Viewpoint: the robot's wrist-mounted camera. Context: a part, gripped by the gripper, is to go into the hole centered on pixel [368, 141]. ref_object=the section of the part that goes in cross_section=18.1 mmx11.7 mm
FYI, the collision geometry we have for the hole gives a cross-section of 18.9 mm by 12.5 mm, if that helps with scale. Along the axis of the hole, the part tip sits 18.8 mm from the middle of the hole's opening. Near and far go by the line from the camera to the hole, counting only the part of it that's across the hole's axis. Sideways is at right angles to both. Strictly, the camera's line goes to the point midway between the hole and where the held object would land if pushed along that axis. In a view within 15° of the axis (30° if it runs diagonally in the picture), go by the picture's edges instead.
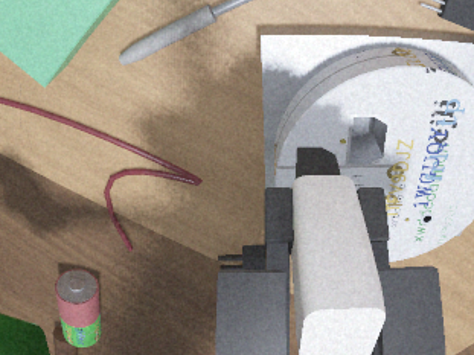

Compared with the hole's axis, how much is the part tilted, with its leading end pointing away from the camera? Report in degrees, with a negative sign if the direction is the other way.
0
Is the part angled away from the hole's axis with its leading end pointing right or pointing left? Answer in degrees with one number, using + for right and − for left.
0
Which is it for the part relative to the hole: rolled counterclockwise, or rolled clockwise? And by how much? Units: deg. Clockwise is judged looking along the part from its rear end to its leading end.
1 deg clockwise
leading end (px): x=314, y=171
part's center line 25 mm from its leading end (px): x=324, y=227
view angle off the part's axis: 36 deg
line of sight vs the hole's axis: 34 deg
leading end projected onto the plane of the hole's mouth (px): x=308, y=139
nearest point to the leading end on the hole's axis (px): x=380, y=172
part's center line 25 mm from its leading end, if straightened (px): x=324, y=227
